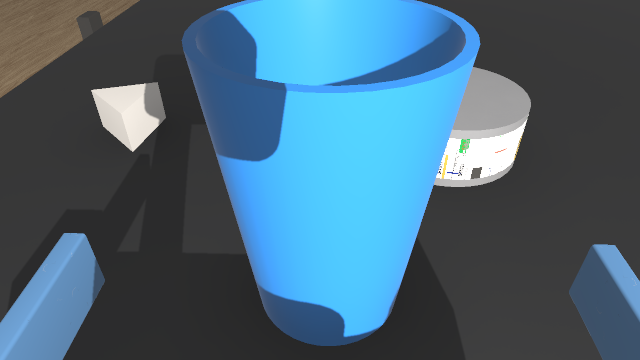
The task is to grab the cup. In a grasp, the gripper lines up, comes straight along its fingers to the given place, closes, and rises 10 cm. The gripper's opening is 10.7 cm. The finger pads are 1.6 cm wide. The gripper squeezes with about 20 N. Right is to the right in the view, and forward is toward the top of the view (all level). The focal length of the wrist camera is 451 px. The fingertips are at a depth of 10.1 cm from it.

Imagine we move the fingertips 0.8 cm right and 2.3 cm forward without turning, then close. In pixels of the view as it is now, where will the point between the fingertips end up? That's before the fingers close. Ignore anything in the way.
(361, 197)

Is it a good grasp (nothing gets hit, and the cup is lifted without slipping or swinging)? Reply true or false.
false

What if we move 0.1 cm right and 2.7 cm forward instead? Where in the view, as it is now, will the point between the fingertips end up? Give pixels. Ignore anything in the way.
(336, 188)

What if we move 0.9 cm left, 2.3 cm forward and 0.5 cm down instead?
(296, 210)

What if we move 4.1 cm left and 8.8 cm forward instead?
(221, 90)

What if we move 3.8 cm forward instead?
(331, 164)
